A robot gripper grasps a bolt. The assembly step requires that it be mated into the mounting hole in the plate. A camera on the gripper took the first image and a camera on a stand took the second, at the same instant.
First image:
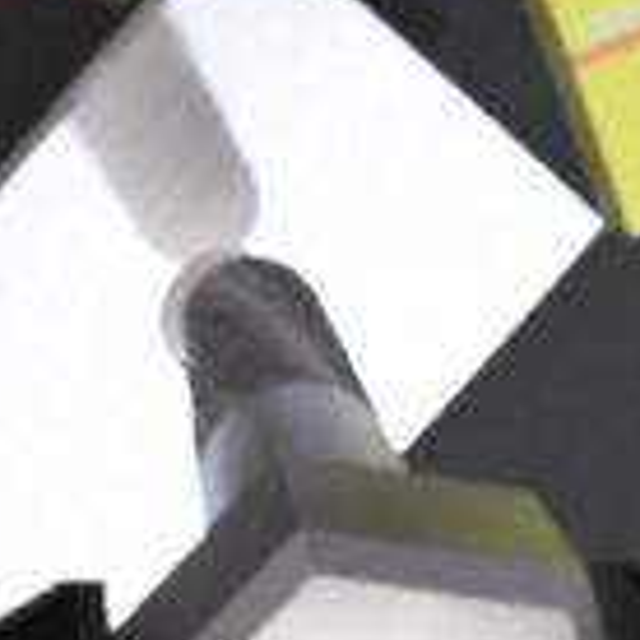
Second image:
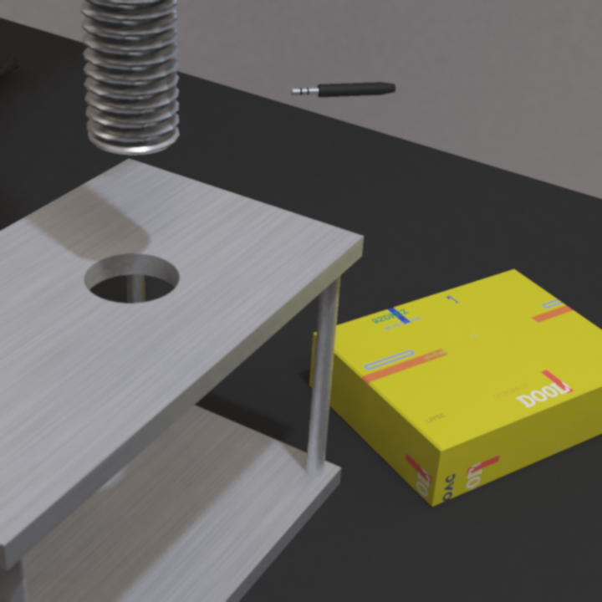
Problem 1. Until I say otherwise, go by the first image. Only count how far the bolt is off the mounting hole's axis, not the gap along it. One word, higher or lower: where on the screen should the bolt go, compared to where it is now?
lower
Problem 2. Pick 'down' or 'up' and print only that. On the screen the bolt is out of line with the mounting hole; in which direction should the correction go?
down
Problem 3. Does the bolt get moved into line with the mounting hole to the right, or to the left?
left
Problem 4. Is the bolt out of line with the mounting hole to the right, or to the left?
right
